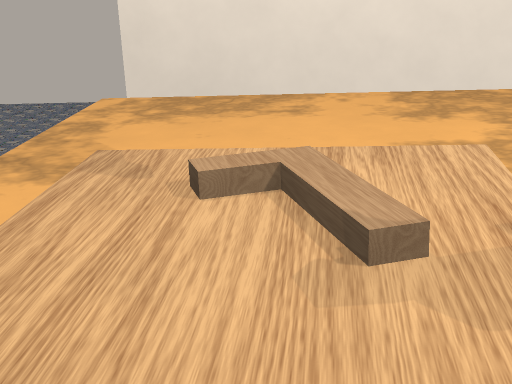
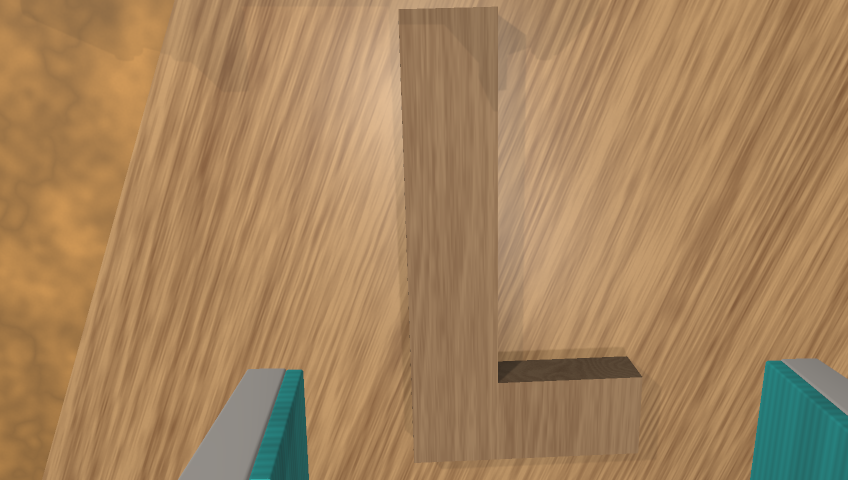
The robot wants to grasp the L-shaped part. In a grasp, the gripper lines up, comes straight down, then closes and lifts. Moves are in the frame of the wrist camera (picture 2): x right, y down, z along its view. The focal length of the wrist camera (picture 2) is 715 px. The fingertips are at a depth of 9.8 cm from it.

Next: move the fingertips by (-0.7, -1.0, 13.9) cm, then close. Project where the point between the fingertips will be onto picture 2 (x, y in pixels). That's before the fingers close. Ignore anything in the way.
(449, 290)

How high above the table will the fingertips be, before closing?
1.2 cm

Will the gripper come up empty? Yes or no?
No
